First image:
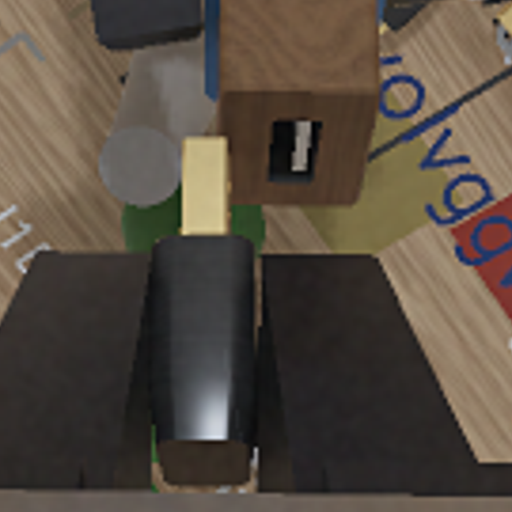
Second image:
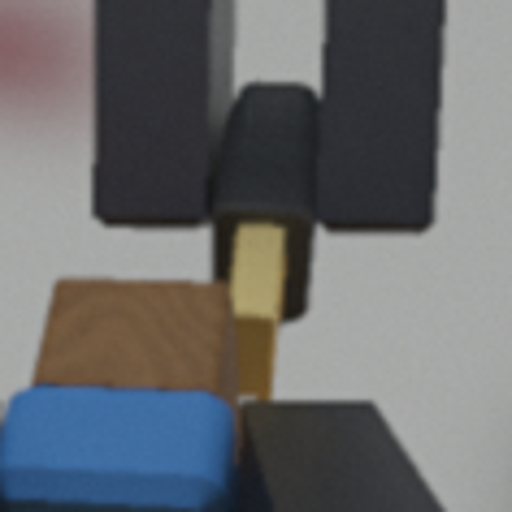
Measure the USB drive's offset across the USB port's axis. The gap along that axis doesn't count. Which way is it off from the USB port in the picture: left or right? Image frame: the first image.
Left
